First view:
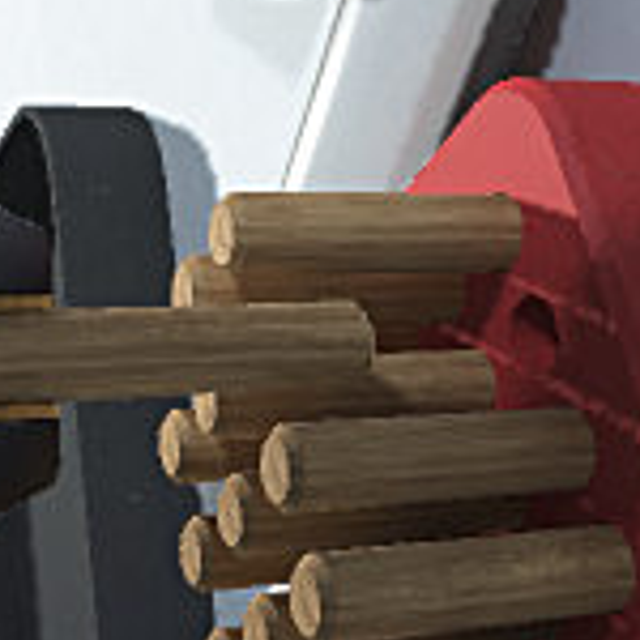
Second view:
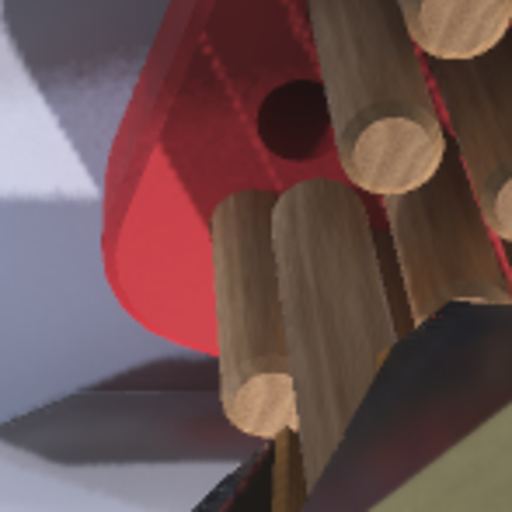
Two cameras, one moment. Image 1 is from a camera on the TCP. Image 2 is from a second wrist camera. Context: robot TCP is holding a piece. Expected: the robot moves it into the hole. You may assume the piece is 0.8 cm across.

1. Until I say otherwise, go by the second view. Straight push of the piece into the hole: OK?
Yes. It's lined up and straight, so push it straight in.
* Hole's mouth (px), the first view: (532, 337)
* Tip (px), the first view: (359, 342)
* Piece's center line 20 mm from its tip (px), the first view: (161, 351)
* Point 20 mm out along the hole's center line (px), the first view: (354, 343)
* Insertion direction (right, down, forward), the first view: [0.93, -0.04, 0.36]
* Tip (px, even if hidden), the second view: (317, 216)
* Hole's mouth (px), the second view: (301, 121)
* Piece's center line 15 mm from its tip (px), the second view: (334, 304)
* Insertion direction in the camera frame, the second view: [-0.08, -0.50, 0.86]
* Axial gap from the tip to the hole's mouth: 19 mm
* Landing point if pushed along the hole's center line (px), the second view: (301, 121)
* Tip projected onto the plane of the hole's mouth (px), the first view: (532, 336)
